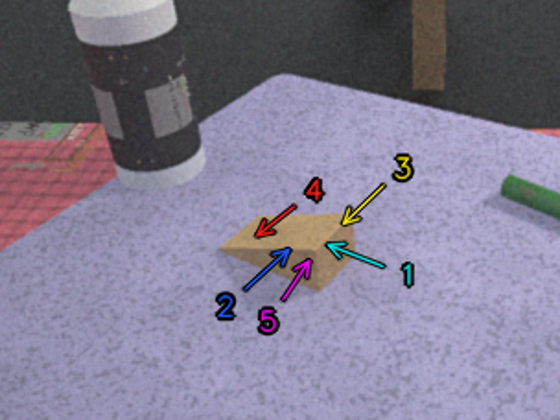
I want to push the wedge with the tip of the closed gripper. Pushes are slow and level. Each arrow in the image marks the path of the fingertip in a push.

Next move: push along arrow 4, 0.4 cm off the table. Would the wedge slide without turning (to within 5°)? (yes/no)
no
